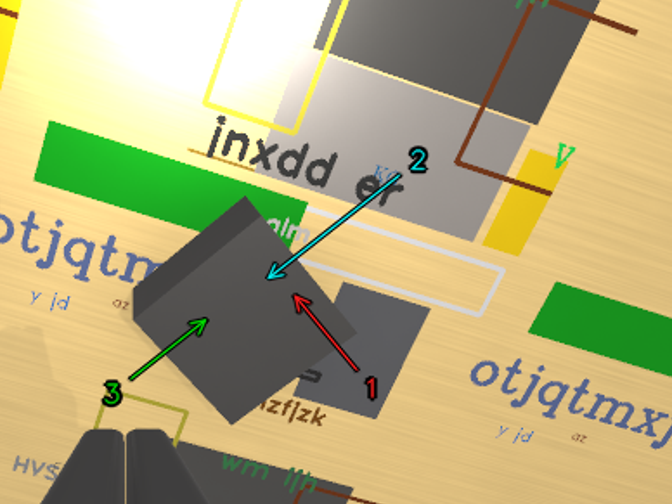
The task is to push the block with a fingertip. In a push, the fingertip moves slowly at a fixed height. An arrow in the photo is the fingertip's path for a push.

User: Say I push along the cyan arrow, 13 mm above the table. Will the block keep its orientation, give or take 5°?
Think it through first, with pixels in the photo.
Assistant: The push goes from [399, 175] to [268, 277].
In the photo, it goes mostly left.
The center of mass is at [238, 309]. Projected to the push's height, it's at [236, 305].
The push's line passes through the center of mass.
Pushing left, through the center of mass, slides it with almost no turn.
Answer: Yes.
